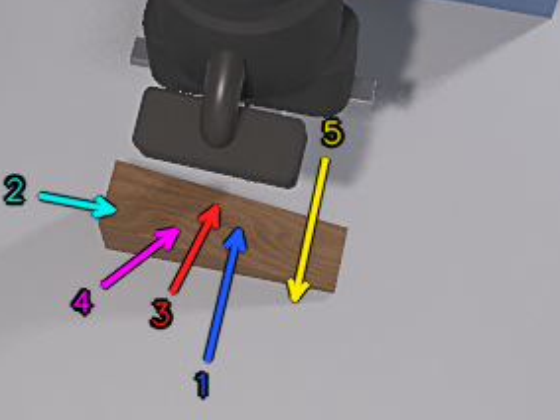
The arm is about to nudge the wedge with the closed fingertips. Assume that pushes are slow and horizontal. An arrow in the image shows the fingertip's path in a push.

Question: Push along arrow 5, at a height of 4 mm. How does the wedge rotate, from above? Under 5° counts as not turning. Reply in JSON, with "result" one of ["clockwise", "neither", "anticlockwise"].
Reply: {"result": "clockwise"}
